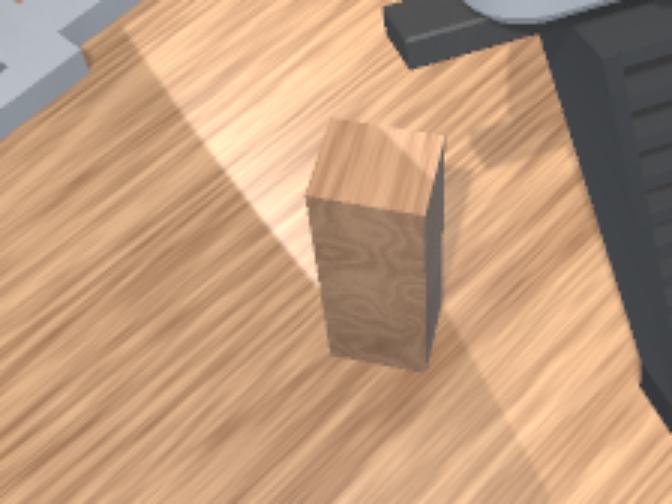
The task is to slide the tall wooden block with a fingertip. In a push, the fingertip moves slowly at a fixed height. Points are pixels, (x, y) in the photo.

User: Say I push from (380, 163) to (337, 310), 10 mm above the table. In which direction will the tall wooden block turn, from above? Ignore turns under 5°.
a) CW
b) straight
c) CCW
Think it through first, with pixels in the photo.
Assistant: In the photo, it goes mostly down.
The center of mass is at (382, 256). Projected to the push's height, it's at (385, 312).
The push's line passes left of the center of mass.
Pushing down, left of the center of mass, turns it counterclockwise.
Answer: c
